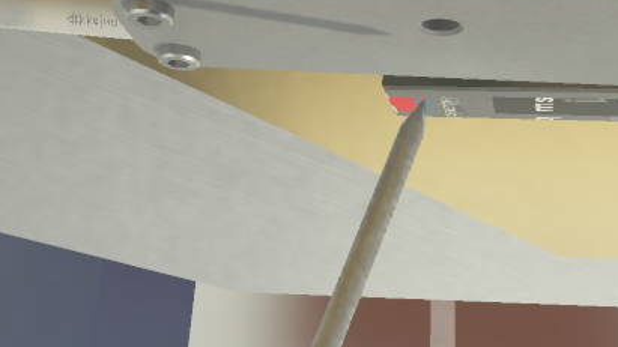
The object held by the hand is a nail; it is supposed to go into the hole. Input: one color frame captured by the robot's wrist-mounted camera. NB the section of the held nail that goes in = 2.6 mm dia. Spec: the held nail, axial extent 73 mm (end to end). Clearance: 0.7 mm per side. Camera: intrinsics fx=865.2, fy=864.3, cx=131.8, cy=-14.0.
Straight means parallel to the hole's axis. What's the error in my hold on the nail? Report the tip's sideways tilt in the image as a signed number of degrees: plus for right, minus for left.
18°

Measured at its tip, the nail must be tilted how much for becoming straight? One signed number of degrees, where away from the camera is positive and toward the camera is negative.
-6°

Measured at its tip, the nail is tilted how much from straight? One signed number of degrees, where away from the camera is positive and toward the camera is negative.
+6°

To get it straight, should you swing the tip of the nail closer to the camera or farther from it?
closer

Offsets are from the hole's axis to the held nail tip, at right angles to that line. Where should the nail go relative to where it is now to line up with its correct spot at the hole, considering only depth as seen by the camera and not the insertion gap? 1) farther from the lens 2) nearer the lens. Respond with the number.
2

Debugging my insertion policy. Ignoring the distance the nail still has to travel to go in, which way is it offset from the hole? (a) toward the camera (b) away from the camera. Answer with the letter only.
b

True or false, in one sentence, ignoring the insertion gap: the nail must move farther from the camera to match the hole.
False, it must not move farther from the camera.

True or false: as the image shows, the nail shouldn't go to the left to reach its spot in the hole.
True

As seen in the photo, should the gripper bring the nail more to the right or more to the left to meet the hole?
It should bring it more to the right.
